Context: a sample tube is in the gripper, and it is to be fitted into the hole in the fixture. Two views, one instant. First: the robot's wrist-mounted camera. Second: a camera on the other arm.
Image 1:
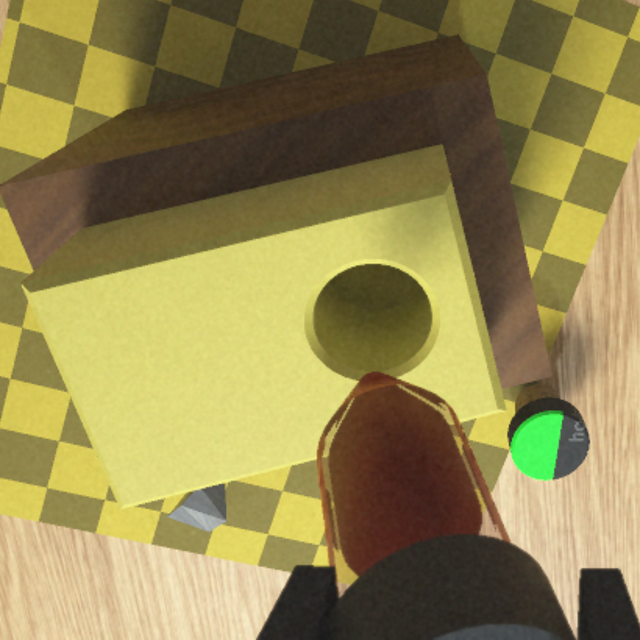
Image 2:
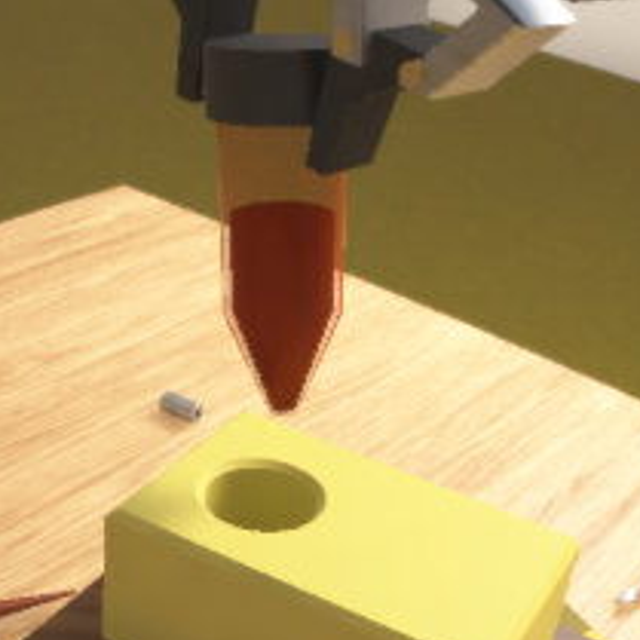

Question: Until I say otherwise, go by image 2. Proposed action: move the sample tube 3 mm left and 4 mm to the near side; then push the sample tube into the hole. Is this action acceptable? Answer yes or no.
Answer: No. Swing the sample tube's back end 6° right and 6° to the near side, pivoting on its leading end. Then make that move, and push it straight in.

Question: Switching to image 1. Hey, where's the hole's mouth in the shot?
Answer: (372, 321)

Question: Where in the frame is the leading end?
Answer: (373, 385)

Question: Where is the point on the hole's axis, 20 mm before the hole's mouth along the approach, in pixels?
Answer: (370, 367)

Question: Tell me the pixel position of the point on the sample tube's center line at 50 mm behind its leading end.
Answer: (422, 566)

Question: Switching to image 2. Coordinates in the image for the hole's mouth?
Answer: (261, 493)

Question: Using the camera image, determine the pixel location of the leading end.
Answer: (283, 410)

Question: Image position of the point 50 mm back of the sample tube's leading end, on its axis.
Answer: (281, 175)

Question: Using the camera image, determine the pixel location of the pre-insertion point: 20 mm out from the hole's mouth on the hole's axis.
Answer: (270, 413)

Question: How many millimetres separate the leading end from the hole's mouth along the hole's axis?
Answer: 19 mm

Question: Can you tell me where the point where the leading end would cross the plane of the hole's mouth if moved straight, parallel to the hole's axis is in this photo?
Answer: (274, 484)

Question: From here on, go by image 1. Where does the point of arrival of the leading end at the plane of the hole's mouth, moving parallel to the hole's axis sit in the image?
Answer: (376, 341)

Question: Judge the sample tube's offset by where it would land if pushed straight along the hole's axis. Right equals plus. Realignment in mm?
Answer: -1 mm

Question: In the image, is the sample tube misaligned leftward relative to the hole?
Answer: No

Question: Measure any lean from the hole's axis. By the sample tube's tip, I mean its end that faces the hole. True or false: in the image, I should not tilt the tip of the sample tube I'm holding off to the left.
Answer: True

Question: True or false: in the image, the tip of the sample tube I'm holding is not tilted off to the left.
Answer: False

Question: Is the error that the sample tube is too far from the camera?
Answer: Yes

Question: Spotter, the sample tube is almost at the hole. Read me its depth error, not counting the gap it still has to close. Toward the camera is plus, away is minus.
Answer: -5 mm
